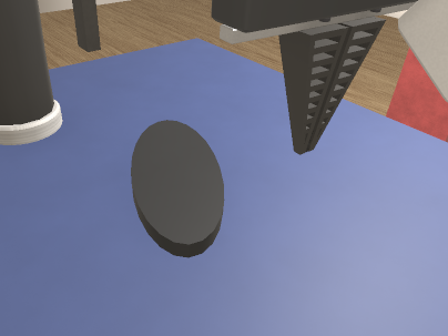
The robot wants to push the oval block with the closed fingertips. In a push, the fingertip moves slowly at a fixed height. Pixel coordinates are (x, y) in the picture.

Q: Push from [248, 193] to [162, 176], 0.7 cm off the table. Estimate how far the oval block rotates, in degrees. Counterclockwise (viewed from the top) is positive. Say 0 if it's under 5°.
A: -15
